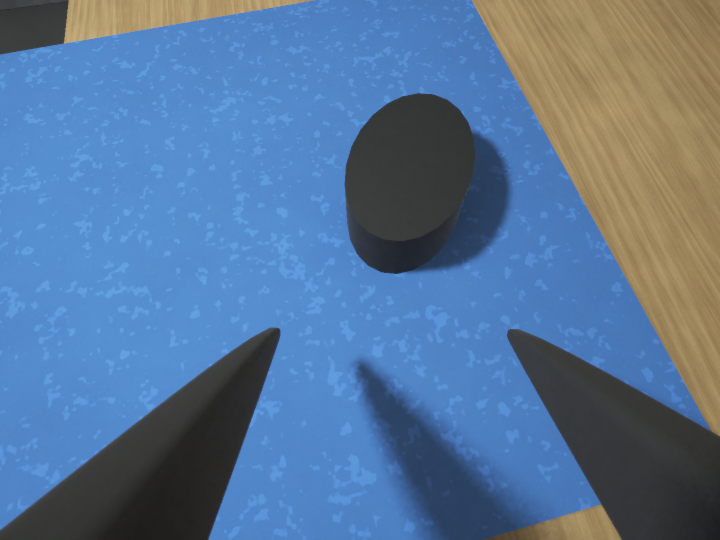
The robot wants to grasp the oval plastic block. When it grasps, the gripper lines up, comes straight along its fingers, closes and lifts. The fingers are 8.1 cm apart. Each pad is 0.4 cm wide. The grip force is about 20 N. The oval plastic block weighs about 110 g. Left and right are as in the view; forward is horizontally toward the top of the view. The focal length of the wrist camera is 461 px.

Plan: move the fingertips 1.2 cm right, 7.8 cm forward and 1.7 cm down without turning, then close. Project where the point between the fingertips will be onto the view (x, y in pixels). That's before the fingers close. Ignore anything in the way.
(412, 181)

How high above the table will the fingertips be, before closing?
2.6 cm

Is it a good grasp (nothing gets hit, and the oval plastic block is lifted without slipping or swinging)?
Yes

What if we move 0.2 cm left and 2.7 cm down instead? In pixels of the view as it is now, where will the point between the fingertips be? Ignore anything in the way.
(385, 353)

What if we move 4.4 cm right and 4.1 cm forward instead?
(501, 233)

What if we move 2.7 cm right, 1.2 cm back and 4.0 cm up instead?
(506, 330)

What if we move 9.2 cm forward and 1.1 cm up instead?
(388, 115)

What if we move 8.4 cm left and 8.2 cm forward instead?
(193, 152)

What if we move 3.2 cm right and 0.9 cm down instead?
(478, 340)
